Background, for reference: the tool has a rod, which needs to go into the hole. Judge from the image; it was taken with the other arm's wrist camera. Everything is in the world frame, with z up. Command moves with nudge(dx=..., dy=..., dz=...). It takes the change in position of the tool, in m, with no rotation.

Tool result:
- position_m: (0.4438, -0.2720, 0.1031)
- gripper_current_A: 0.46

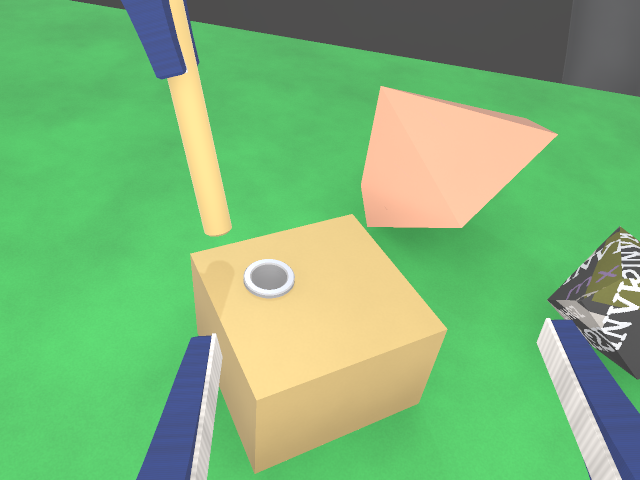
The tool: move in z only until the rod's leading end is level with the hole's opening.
nudge(dx=0.0000, dy=0.0000, dz=-0.0082)
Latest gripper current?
0.46 A
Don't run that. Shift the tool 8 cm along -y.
nudge(dx=0.0000, dy=-0.0800, dz=0.0000)
